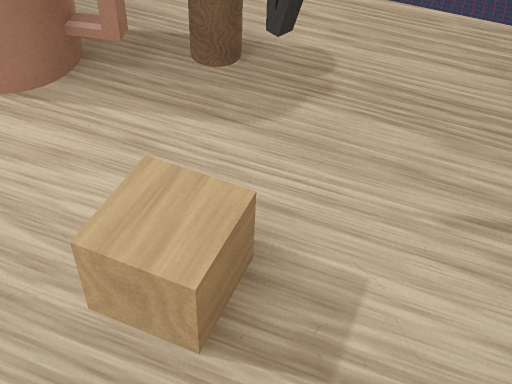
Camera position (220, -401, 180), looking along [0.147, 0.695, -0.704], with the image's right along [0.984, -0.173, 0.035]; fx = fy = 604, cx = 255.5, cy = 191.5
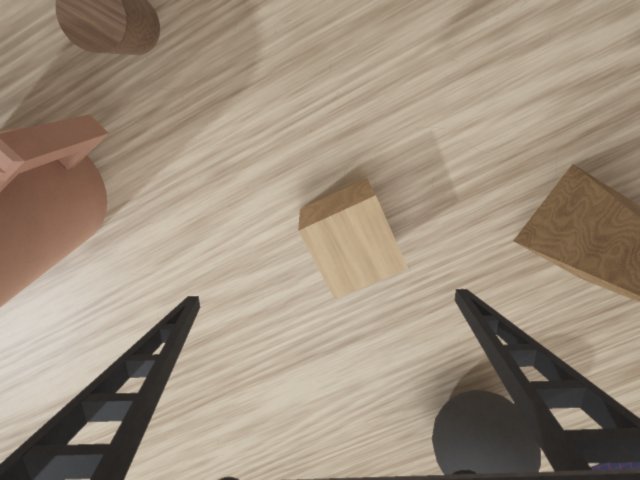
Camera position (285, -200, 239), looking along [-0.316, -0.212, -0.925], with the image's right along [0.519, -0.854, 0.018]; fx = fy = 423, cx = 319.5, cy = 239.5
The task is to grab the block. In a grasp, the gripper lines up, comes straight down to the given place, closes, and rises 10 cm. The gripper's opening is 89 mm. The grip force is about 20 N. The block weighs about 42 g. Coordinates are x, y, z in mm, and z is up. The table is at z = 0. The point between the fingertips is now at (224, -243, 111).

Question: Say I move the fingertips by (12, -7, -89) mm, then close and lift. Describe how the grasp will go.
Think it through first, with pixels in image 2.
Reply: Open fingertips: (261, 205) and (427, 201)
Their height above the table: 22 mm
Way in: clear.
The fingers overlap it by 14 mm from their tips.
They meet a corner or a slope.
That's too steep for friction to hold.
Answer: It slips out as the fingers close.

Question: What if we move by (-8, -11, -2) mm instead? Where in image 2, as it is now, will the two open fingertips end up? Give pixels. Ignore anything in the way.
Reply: (220, 328) and (464, 321)

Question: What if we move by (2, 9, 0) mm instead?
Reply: (179, 286) and (438, 279)

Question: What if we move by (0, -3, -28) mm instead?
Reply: (222, 269) and (439, 264)

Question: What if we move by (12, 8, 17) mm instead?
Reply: (178, 290) and (476, 282)

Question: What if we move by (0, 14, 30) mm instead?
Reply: (126, 336) and (450, 327)

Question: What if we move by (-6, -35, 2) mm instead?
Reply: (280, 359) and (523, 352)
